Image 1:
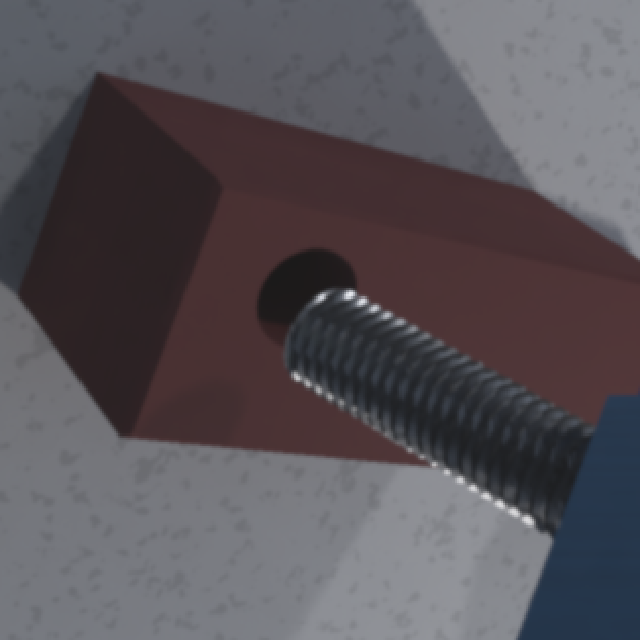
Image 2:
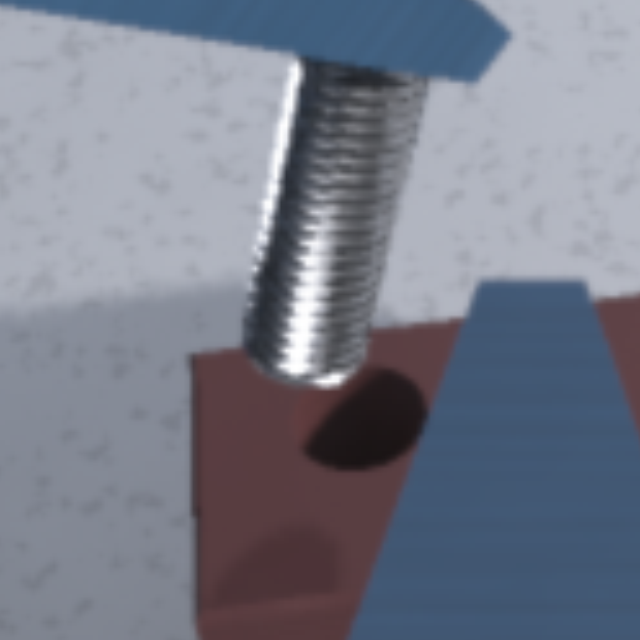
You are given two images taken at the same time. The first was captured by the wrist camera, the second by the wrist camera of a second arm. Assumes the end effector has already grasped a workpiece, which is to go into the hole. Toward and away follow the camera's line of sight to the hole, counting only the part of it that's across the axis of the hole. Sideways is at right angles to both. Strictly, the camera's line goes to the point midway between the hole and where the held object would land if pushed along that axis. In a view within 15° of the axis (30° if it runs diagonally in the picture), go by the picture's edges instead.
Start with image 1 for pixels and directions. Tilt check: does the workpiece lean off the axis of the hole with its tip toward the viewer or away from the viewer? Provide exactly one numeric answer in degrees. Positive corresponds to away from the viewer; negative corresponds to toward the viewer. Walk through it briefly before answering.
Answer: If it were straight, the workpiece would be seen about 37° from end-on
It's seen about 52° from end-on
Its rear end leans 52 - 37 = 15° away from the viewer, so its tip points toward the viewer
=> -15
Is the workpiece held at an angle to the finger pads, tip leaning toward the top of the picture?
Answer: yes
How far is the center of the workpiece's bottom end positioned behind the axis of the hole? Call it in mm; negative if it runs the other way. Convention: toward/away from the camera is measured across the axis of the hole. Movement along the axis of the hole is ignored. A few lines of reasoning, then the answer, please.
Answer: Image 1: tip at (322, 335), hole at (307, 298)
Image 2: tip at (302, 344), hole at (359, 417)
Let g be the gap along the axis, d the offset away from image 1's camera, and s the offset downward in image 1
s ≈ 1.9 mm
In image 1 it looks 4.0 mm out along the axis: 0.59 g + 0.81 d - 0.01 s = 4.0
In image 2 it looks 7.6 mm out along the axis: 0.65 g - 0.42 d - 0.64 s = 7.6
Solving: g = 11.4 mm, d = -3.3 mm
=> -3.3
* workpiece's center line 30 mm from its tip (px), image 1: (522, 452)
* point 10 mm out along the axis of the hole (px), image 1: (345, 334)
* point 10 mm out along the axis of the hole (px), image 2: (346, 348)
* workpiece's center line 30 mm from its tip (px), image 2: (356, 101)
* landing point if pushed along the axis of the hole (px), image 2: (319, 423)
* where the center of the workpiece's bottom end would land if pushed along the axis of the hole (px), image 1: (279, 294)
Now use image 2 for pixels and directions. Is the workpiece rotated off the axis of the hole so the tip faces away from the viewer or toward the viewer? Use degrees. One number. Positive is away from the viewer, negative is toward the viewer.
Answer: -1
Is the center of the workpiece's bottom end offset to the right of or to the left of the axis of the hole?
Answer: left
